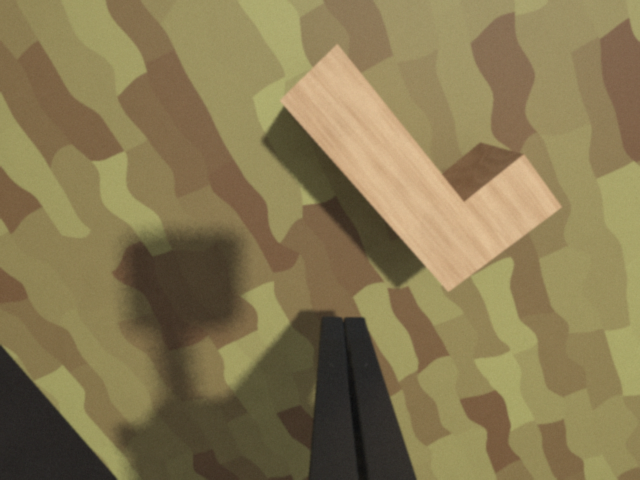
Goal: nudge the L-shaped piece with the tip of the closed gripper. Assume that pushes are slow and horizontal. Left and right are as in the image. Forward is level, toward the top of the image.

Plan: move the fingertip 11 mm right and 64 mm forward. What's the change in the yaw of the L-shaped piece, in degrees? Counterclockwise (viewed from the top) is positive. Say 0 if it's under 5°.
-29
